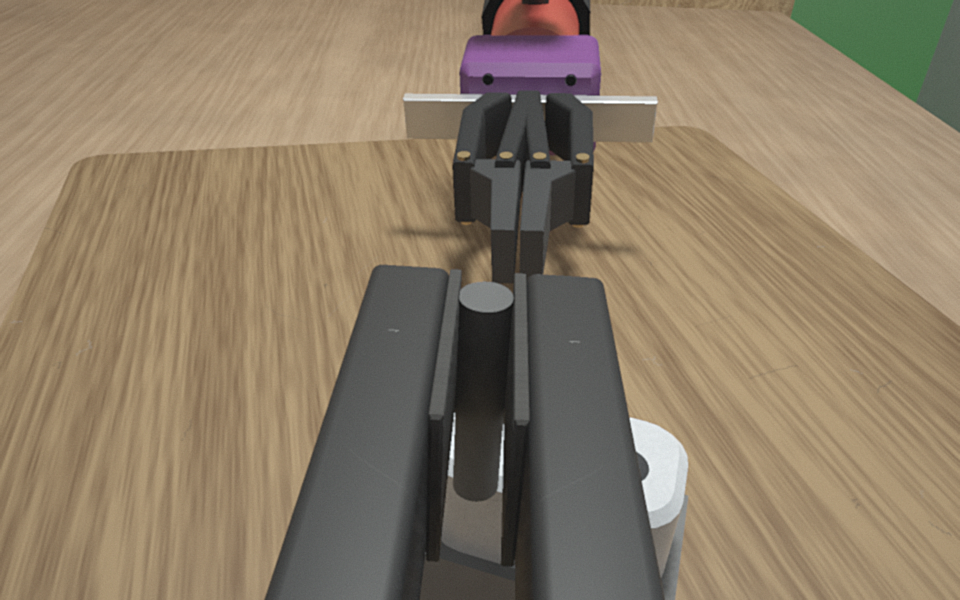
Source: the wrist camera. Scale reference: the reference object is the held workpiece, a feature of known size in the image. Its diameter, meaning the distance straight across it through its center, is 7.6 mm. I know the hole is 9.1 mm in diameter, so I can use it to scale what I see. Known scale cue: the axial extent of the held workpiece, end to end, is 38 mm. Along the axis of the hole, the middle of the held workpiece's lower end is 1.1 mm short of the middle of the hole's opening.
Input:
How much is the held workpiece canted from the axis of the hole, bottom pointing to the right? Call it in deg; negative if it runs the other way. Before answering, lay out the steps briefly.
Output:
Bottom at (475,484)
30 mm back along its center line: (483,340)
If it were straight, that would be at (484,339)
The difference has a component of 0.8 px to the left
At about 6.85 px/mm, that's 0.8 / 6.85 = 0.1 mm
Its top leans asin(0.1 / 30) = 0° that way
So: 0
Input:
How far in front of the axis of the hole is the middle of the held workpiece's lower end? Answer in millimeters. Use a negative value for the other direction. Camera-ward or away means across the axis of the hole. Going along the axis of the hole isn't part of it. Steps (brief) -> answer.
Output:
Bottom at (475,484), hole at (623,465)
Gap along the axis ≈ 1.1 mm
Pushed straight in, it lands at (475,488)
Its miss has a component of 47.4 px toward the viewer
Scale that way ≈ 4.28 px/mm
Offset = 47.4 / 4.28 = 11.1 mm
So: +11.1
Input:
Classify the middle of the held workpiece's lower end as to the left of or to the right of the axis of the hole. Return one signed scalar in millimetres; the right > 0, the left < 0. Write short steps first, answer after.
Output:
Bottom at (475,484), hole at (623,465)
Gap along the axis ≈ 1.1 mm
Pushed straight in, it lands at (475,488)
Its miss has a component of 143.4 px to the left
Scale that way ≈ 5.88 px/mm
Offset = 143.4 / 5.88 = 24.4 mm
So: -24.4
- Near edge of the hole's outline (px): (622,484)
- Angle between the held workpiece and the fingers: 87°
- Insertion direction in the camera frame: [-0.05, 0.83, 0.55]
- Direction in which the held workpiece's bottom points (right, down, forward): [-0.04, 0.83, 0.56]
